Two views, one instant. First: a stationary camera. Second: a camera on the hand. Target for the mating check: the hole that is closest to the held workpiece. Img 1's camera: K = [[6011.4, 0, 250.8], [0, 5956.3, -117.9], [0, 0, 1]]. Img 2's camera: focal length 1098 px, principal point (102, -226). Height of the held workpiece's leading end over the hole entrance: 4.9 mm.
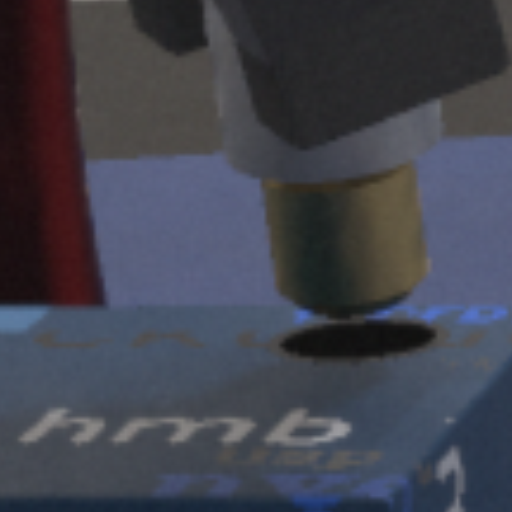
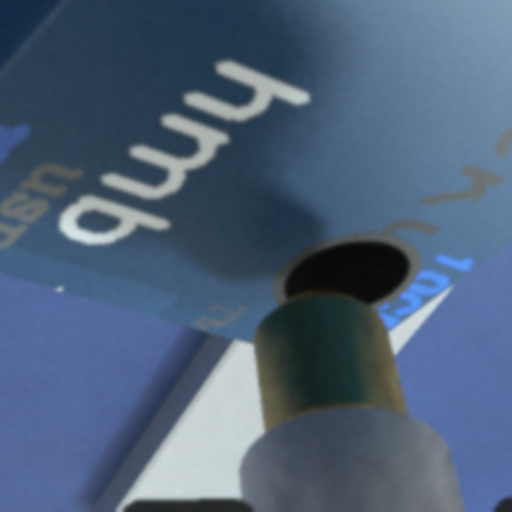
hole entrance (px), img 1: (358, 340)
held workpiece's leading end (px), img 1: (355, 297)
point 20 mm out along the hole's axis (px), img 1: (342, 109)
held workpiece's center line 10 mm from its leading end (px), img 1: (339, 186)
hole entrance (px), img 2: (346, 277)
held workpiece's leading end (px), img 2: (317, 320)
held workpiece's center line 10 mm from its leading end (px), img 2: (336, 423)
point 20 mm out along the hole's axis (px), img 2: (413, 494)
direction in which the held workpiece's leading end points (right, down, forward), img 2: [0.00, -0.48, 0.88]
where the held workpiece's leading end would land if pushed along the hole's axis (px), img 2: (303, 273)
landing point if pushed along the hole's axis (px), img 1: (358, 354)

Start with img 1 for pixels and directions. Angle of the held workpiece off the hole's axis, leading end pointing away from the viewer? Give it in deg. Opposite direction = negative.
+8

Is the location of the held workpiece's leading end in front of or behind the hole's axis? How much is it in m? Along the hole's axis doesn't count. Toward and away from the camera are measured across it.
0.0050 m in front

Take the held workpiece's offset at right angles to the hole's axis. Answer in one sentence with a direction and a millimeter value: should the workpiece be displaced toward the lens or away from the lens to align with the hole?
It should be displaced 5.0 mm away from the lens.

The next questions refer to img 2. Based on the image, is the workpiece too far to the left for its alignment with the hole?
Yes
